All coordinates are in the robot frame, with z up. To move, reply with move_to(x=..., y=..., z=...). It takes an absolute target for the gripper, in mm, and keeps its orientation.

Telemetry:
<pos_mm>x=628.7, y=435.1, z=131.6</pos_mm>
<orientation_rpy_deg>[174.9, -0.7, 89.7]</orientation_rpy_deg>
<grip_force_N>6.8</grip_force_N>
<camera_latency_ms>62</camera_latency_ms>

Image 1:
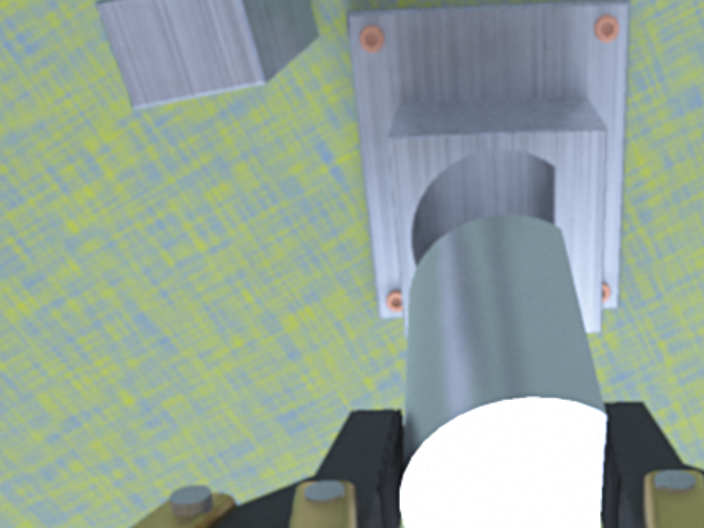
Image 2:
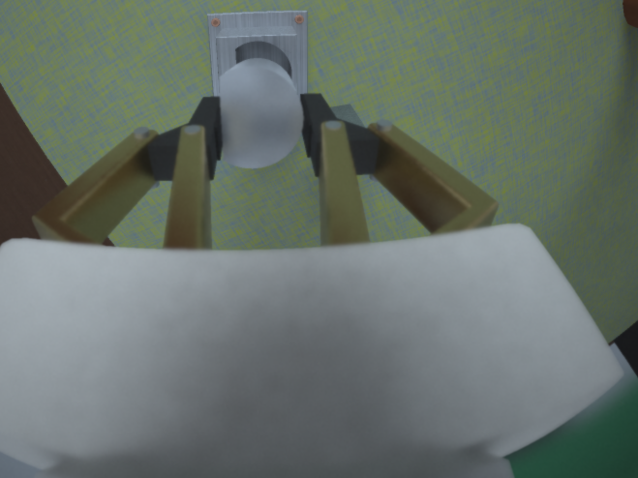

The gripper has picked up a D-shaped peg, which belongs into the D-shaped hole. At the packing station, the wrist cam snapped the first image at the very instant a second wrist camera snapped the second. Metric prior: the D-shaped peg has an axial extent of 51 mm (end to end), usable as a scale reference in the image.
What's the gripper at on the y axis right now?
435.1
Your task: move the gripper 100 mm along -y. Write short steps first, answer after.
Now at x=628.7, y=435.1, z=131.6
Move by x=0.0, y=-100.0, z=0.0
x: 628.7 + 0.0 = 628.7
y: 435.1 - 100.0 = 335.1
z: 131.6 + 0.0 = 131.6
Answer: move_to(x=628.7, y=335.1, z=131.6)
